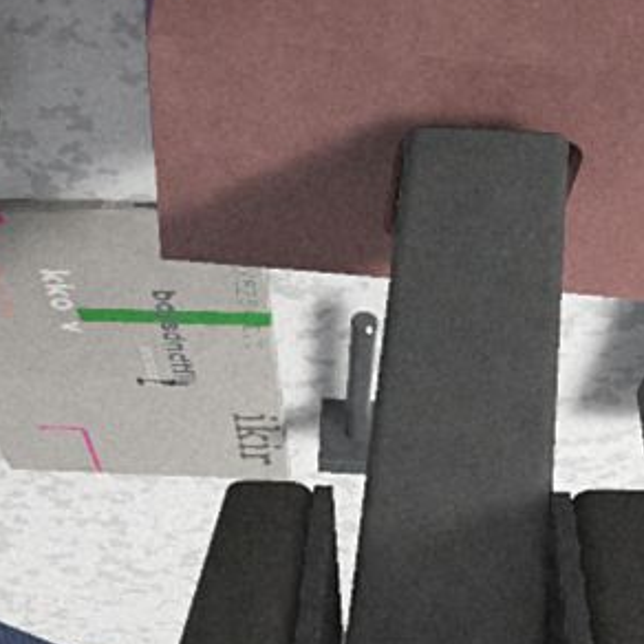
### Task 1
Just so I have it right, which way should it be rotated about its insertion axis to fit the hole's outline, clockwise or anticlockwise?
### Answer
Clockwise

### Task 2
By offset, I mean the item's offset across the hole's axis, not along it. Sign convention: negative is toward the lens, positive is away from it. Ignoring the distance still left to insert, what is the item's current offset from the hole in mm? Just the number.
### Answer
-7

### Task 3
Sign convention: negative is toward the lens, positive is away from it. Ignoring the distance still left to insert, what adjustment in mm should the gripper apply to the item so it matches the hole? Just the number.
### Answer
7

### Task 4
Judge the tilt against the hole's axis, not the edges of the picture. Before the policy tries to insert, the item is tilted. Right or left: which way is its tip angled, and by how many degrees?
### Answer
Right, 6 degrees

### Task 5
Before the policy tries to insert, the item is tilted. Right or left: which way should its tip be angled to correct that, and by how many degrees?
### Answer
Left, 6 degrees

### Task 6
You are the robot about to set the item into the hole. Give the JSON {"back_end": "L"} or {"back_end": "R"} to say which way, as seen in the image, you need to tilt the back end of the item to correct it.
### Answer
{"back_end": "R"}

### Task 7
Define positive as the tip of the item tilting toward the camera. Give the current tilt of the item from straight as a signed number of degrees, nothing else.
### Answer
9

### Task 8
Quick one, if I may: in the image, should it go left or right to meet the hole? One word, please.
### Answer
left

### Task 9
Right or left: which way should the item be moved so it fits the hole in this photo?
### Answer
left
